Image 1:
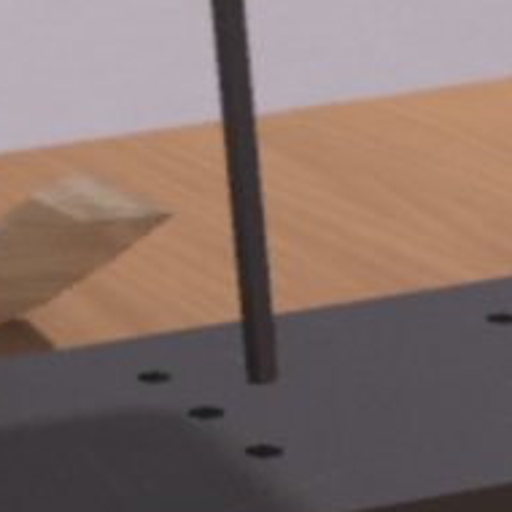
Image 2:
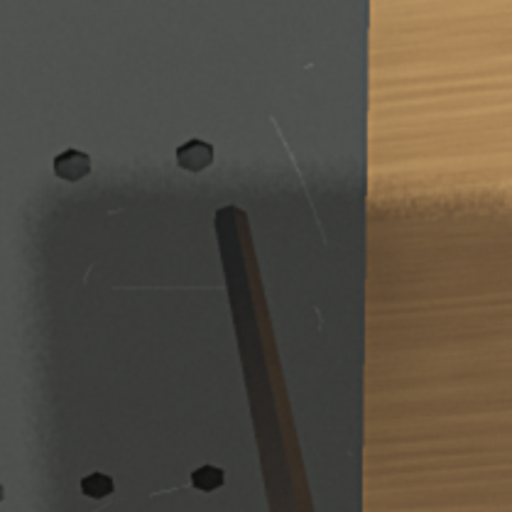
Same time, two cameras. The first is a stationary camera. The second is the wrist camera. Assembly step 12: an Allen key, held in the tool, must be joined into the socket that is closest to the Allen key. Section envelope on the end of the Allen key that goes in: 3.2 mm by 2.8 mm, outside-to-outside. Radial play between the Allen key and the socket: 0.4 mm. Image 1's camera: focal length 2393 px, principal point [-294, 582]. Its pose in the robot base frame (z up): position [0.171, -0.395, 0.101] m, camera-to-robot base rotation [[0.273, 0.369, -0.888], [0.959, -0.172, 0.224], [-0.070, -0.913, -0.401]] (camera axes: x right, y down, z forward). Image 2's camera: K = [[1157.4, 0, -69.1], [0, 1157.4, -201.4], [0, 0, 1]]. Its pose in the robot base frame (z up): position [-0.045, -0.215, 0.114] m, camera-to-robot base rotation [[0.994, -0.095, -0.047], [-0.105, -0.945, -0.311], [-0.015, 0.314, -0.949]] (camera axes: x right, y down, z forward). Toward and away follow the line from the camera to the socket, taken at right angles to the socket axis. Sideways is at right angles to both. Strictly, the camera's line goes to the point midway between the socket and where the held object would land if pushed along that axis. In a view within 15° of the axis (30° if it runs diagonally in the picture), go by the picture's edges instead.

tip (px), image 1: [263, 380]
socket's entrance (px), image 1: [263, 451]
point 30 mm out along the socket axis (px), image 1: [271, 149]
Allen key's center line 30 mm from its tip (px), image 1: [233, 69]
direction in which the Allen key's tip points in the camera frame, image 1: [0.17, 0.92, 0.35]
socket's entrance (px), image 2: [194, 155]
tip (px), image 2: [229, 216]
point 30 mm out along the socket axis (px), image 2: [274, 395]
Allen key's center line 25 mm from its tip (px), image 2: [281, 460]
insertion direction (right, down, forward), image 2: [0.02, -0.31, 0.95]
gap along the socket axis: 0.80 cm
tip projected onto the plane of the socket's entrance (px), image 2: [211, 164]
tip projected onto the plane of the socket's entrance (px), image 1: [261, 458]

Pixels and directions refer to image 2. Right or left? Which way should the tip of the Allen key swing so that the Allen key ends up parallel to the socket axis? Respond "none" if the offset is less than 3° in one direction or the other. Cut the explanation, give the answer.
left

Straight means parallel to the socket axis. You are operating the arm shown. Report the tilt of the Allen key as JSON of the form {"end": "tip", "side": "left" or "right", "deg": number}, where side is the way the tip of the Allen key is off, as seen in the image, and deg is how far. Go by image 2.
{"end": "tip", "side": "right", "deg": 5}

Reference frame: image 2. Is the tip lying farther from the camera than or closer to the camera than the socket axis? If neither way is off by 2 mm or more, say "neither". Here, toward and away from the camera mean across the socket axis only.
neither

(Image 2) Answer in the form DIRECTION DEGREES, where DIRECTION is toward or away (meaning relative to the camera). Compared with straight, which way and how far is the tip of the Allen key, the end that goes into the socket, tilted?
toward 4
